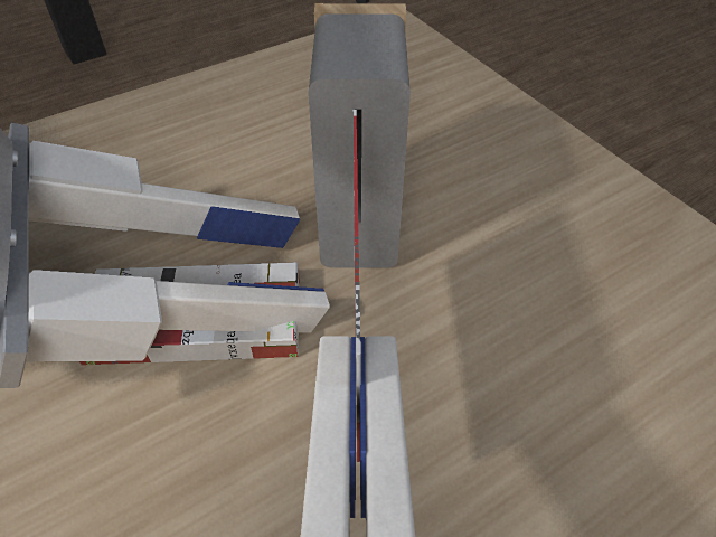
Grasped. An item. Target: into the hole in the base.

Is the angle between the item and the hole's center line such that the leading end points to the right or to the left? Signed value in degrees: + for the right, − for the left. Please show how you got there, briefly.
Leading end at (355, 178)
50 mm back along its center line: (356, 297)
If it were straight, that would be at (352, 297)
The difference has a component of 3.9 px to the right
At about 3.6 px/mm, that's 3.9 / 3.6 = 1.1 mm
Its back end leans asin(1.1 / 50) = 1° that way, so its leading end points to the left
Final answer: -1

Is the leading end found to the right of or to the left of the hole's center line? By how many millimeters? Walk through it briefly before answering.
Leading end at (355, 178), hole at (358, 172)
Gap along the axis ≈ 21.1 mm
Pushed straight in, it lands at (355, 139)
Its miss has a component of 2.9 px to the left
Scale that way ≈ 2.75 px/mm
Offset = 2.9 / 2.75 = 1.1 mm
Final answer: 1.1 mm left

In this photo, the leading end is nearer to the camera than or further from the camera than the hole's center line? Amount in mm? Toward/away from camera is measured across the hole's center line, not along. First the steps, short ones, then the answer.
Leading end at (355, 178), hole at (358, 172)
Gap along the axis ≈ 21.1 mm
Pushed straight in, it lands at (355, 139)
Its miss has a component of 32.9 px nearer to the camera
Scale that way ≈ 2.18 px/mm
Offset = 32.9 / 2.18 = 15.1 mm
Final answer: 15.1 mm nearer

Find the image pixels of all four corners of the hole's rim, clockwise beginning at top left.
(354, 108), (361, 108), (361, 225), (355, 225)
